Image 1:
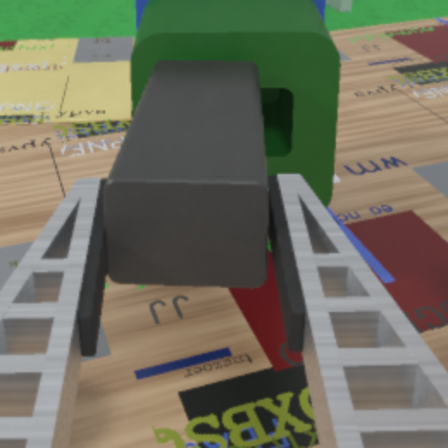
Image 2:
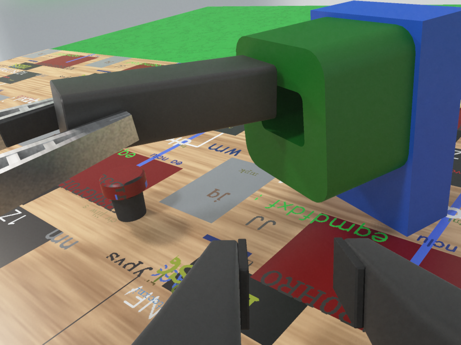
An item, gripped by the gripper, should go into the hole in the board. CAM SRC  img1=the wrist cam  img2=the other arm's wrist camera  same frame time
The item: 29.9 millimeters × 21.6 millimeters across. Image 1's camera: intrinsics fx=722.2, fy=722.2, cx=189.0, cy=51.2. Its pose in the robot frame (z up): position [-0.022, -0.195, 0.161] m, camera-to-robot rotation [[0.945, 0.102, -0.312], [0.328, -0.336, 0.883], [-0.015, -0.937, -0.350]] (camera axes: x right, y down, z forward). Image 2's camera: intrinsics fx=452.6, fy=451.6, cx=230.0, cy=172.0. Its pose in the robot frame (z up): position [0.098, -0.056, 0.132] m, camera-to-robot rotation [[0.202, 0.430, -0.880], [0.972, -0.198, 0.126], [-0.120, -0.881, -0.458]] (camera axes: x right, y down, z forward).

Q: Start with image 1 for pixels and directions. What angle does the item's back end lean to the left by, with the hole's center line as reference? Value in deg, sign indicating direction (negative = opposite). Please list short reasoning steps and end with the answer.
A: Leading end at (206, 96)
50 mm back along its center line: (195, 168)
If it were straight, that would be at (206, 187)
The difference has a component of 9.3 px to the left
At about 4.5 px/mm, that's 9.3 / 4.5 = 2.1 mm
Its back end leans asin(2.1 / 50) = 2° that way, so its leading end points to the right
Final answer: 2
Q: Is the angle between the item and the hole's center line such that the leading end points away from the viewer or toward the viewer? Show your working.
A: If it were straight, the item would be seen about 24° from end-on
It's seen about 19° from end-on
Its back end leans 24 - 19 = 5° toward the viewer, so its leading end points away from the viewer
Final answer: away
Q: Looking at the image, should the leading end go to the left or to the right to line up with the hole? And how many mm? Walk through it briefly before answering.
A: Leading end at (206, 96), hole at (240, 123)
Gap along the axis ≈ 3.1 mm
Pushed straight in, it lands at (206, 91)
Its miss has a component of 32.6 px to the left
Scale that way ≈ 3.4 px/mm
Offset = 32.6 / 3.4 = 9.6 mm
Final answer: right, 9.6 mm
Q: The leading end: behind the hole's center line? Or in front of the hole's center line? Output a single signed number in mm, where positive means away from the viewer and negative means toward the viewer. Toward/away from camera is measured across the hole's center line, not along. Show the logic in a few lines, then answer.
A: Image 1: leading end at (206, 96), hole at (240, 123)
Image 2: leading end at (258, 85), hole at (280, 112)
Let g be the gap along the axis, d the offset away from image 1's camera, and s the offset to the right in image 1
s ≈ -9.6 mm
In image 1 it looks -8.6 mm out along the axis: 0.44 g + 0.9 d + 0.04 s = -8.6
In image 2 it looks 5.3 mm out along the axis: 0.85 g + 0.19 d - 0.48 s = 5.3
Solving: g = 3.2 mm, d = -10.7 mm
Final answer: -10.7
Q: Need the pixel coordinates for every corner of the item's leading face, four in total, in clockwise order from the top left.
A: (155, 61), (257, 62), (256, 130), (156, 129)
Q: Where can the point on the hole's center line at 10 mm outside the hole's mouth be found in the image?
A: (241, 139)
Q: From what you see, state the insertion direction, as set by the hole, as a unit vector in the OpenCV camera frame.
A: [0.02, -0.35, 0.94]
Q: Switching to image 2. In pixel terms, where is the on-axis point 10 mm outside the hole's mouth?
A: (259, 119)
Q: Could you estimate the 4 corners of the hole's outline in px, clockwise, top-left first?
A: (257, 78), (302, 93), (304, 148), (262, 127)
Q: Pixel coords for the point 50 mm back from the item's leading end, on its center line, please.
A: (142, 104)
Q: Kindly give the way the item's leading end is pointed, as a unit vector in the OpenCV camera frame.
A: [0.89, -0.22, 0.40]
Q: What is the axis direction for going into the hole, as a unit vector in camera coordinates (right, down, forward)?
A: [0.86, -0.32, 0.39]
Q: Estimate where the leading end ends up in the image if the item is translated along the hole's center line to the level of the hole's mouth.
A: (264, 83)
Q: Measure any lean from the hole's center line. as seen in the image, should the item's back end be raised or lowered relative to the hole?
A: it should be lowered.
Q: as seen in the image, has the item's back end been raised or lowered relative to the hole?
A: it's been raised.
